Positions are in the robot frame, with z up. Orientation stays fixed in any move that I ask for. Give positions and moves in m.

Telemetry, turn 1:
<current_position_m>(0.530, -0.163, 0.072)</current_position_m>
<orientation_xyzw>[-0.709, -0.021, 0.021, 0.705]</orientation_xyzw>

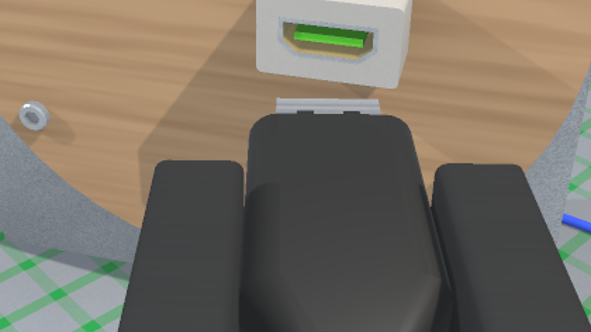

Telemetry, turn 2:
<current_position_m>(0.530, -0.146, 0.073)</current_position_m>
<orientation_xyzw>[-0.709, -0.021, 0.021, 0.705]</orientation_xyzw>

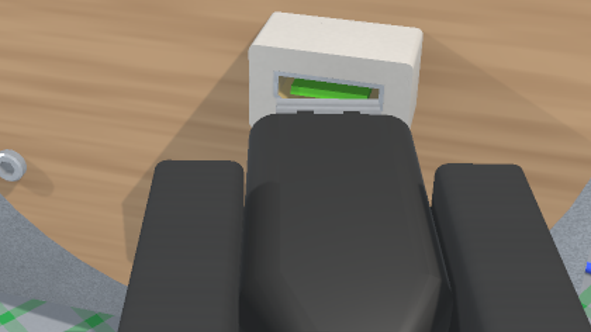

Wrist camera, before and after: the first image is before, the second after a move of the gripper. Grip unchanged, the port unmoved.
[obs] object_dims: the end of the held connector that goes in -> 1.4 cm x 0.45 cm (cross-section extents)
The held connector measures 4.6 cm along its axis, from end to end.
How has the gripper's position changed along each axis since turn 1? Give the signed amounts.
(0.000, 0.017, 0.001)
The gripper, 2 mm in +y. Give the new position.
(0.530, -0.144, 0.073)
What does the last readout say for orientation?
[-0.709, -0.021, 0.021, 0.705]
